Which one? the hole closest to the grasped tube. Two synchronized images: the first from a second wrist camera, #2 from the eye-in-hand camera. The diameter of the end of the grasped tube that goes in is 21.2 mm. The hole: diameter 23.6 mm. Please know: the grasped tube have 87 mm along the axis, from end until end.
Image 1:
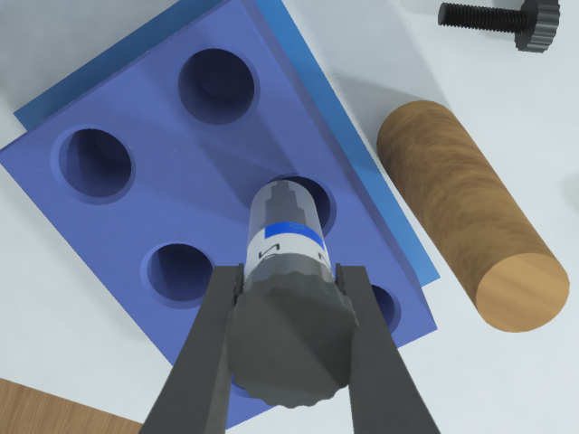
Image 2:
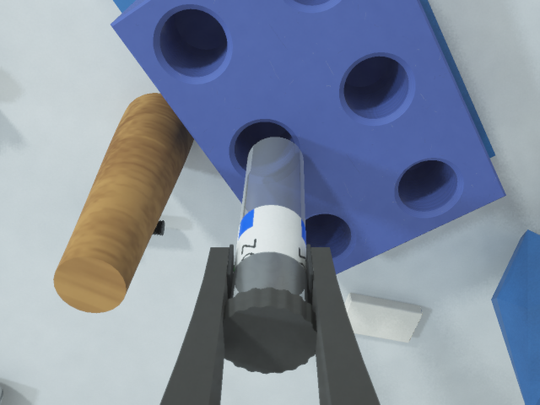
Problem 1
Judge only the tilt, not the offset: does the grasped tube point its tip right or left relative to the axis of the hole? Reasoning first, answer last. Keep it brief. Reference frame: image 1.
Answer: Tip at (283, 210)
50 mm back along its center line: (287, 271)
If it were straight, that would be at (281, 289)
The difference has a component of 6.7 px right
At about 4.03 px/mm, that's 6.7 / 4.03 = 1.7 mm
Its rear end leans asin(1.7 / 50) = 2° that way, so its tip points left
Answer: left

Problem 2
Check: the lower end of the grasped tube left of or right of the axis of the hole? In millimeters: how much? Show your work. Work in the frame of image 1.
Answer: Tip at (283, 210), hole at (295, 211)
Gap along the axis ≈ 3.2 mm
Pushed straight in, it lands at (283, 207)
Its miss has a component of 12.4 px left
Scale that way ≈ 3.01 px/mm
Offset = 12.4 / 3.01 = 4.1 mm
Answer: 4.1 mm left

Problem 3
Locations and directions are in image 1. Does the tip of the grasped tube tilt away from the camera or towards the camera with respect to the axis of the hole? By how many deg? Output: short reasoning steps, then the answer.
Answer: If it were straight, the grasped tube would be seen about 23° from end-on
It's seen about 17° from end-on
Its rear end leans 23 - 17 = 6° towards the camera, so its tip points away from the camera
Answer: 6° away

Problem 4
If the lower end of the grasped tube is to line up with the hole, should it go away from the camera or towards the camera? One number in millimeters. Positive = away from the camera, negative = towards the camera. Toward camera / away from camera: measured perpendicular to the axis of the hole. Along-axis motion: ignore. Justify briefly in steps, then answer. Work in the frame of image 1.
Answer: Image 1: tip at (283, 210), hole at (295, 211)
Image 2: tip at (275, 160), hole at (264, 152)
Let g be the gap along the axis, d the offset away from image 1's camera, and s the offset to the right in image 1
s ≈ -4.1 mm
In image 1 it looks -0.3 mm out along the axis: 0.4 g + 0.92 d + 0.02 s = -0.3
In image 2 it looks 2.8 mm out along the axis: 0.43 g - 0.9 d + 0.02 s = 2.8
Solving: g = 3.2 mm, d = -1.6 mm
Answer: 1.6
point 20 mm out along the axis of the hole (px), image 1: (296, 237)
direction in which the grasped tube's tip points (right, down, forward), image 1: [-0.03, -0.32, 0.95]
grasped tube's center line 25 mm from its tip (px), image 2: (273, 198)
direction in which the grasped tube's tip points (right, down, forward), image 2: [0.03, -0.60, 0.80]
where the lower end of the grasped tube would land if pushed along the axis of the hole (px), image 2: (275, 156)

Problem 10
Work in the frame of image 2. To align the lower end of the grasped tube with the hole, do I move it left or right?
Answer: left

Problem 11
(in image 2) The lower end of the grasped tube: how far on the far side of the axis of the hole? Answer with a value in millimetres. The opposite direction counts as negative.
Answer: 1.6

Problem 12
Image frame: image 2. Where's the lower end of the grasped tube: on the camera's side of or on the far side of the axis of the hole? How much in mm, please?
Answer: 1.6 mm to the far side
